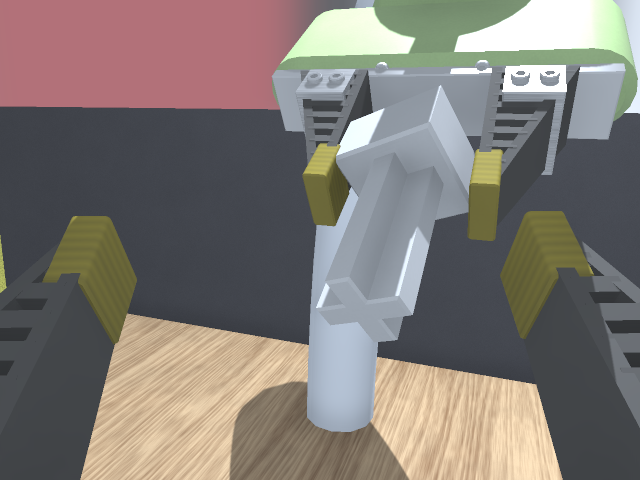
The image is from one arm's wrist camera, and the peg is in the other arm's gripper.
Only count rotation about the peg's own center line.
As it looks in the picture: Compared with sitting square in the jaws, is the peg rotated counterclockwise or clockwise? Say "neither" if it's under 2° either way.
Counterclockwise

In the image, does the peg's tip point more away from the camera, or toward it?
Toward
